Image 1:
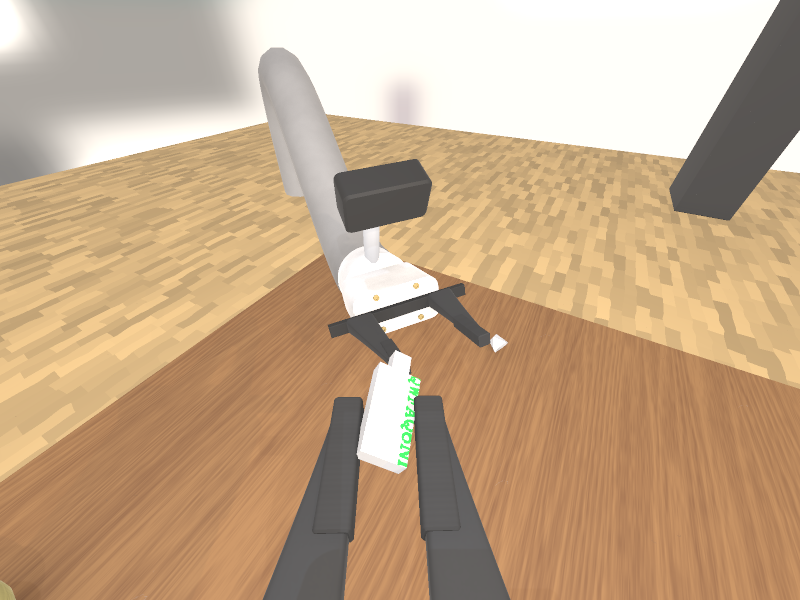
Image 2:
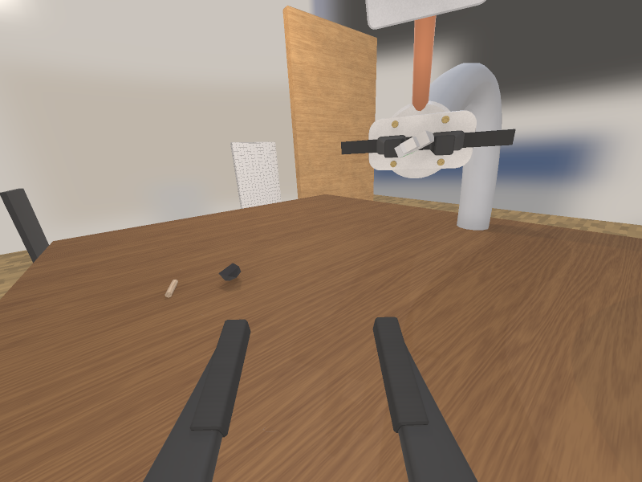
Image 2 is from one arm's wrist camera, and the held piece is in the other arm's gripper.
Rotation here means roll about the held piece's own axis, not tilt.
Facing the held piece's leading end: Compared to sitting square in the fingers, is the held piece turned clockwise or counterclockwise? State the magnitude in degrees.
Counterclockwise, 27 degrees

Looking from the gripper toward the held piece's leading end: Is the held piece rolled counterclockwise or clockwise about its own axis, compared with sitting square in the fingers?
Clockwise
